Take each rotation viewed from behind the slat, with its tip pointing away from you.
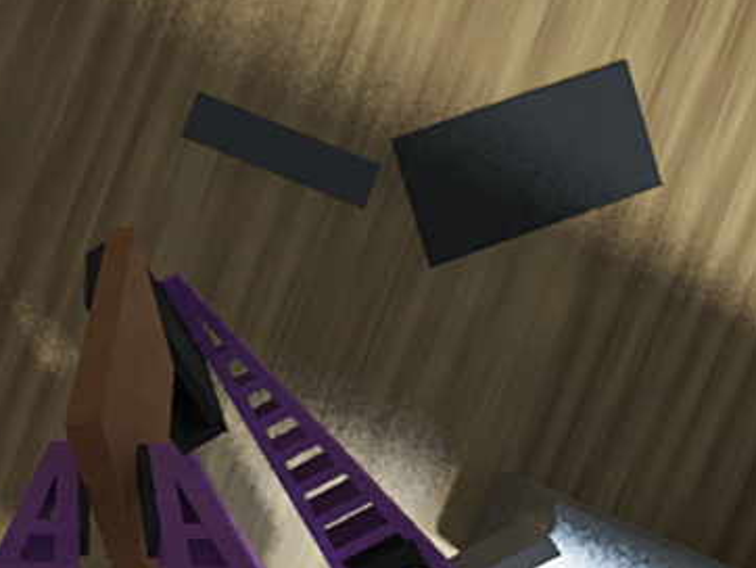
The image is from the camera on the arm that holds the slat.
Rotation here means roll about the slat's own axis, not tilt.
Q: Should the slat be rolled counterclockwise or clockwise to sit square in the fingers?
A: Clockwise
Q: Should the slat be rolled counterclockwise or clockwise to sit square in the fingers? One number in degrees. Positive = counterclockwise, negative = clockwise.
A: -17
